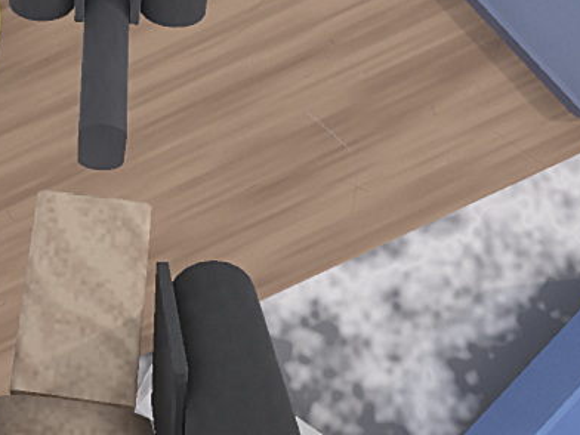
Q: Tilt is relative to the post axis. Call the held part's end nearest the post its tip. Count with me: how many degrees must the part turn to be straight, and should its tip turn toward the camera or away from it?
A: 2 degrees, away from the camera.

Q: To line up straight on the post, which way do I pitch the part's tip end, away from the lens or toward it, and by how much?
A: Away from the lens, 2°

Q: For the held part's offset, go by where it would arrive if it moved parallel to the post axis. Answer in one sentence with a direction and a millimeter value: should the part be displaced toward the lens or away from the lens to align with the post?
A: It should be displaced 13.4 mm away from the lens.

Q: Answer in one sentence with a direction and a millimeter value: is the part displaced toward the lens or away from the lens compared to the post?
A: It is displaced 13.4 mm toward the lens.

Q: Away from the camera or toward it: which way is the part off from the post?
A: toward

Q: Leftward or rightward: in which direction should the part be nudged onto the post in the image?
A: Rightward

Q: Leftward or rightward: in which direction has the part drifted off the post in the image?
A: Leftward

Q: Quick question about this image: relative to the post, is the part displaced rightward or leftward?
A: It's displaced leftward.

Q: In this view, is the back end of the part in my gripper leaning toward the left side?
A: Yes

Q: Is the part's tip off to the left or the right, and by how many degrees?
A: The right, 4°
